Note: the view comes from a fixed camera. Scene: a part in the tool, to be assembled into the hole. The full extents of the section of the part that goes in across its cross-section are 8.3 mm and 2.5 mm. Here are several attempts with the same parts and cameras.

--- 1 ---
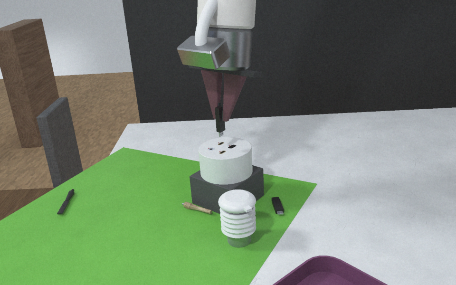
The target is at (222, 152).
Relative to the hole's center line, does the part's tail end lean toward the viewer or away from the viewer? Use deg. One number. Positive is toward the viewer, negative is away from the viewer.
0
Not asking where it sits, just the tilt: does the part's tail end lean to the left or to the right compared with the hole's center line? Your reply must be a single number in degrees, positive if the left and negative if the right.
0

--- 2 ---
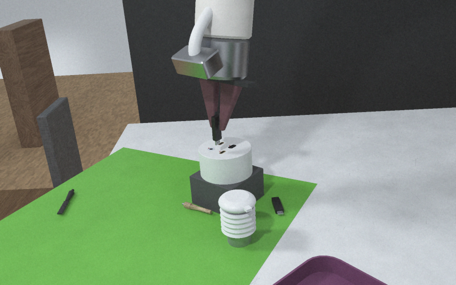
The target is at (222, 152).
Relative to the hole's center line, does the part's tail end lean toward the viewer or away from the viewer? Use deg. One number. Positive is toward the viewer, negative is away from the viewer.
2
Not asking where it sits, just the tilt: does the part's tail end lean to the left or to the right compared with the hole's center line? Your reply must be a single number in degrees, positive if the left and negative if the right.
0

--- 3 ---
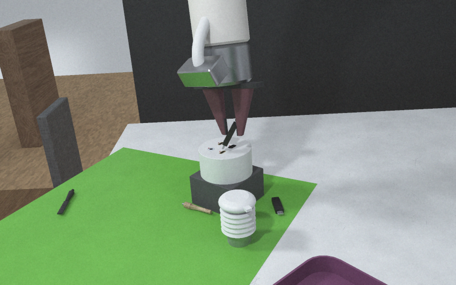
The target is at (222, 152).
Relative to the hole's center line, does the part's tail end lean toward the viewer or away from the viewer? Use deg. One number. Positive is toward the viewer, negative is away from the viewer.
9
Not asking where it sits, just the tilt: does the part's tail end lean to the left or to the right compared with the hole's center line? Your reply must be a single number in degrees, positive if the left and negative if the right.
-27

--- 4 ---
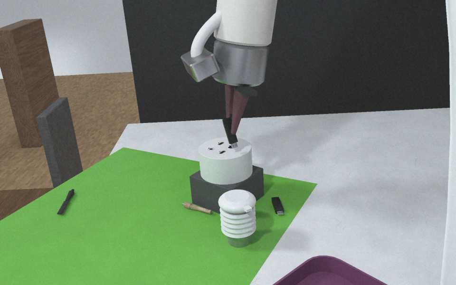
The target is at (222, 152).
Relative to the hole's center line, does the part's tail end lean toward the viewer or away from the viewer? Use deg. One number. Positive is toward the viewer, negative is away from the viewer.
-14
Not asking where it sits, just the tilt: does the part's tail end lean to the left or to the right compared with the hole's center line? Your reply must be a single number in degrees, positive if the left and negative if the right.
13

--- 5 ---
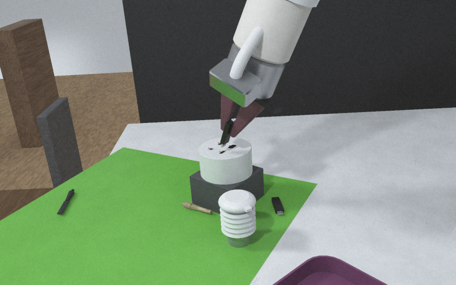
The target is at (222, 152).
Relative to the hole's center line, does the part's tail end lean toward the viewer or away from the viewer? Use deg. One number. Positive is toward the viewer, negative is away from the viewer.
16
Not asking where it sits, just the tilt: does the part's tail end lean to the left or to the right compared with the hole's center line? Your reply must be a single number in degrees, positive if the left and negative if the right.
-16

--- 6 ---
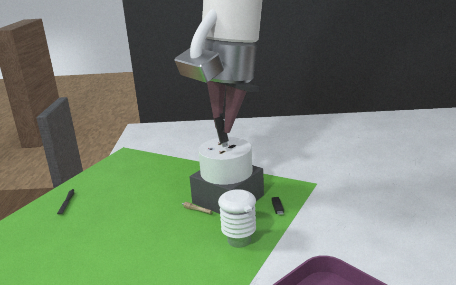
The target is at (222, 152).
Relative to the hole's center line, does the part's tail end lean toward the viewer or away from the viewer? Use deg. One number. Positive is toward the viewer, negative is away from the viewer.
-7
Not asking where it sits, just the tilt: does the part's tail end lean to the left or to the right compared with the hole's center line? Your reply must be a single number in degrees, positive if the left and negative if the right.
9

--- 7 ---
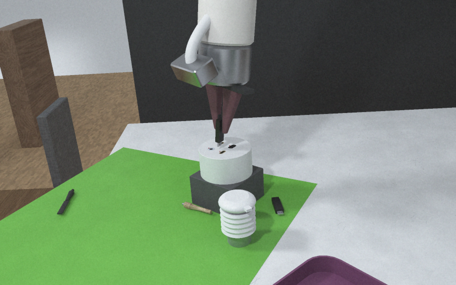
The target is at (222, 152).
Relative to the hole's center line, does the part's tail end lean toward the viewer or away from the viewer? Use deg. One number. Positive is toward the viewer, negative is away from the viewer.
5
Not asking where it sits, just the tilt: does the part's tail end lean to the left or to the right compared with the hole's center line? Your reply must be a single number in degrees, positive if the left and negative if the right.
-5

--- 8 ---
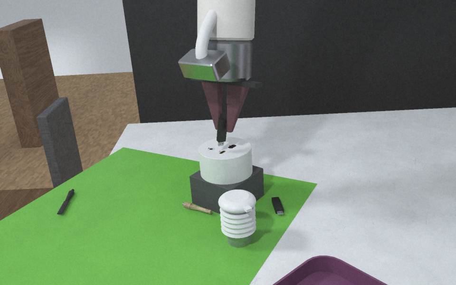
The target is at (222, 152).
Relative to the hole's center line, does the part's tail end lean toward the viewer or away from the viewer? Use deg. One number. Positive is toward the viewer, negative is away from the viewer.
4
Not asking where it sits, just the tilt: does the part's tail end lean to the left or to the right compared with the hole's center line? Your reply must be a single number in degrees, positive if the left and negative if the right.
-8
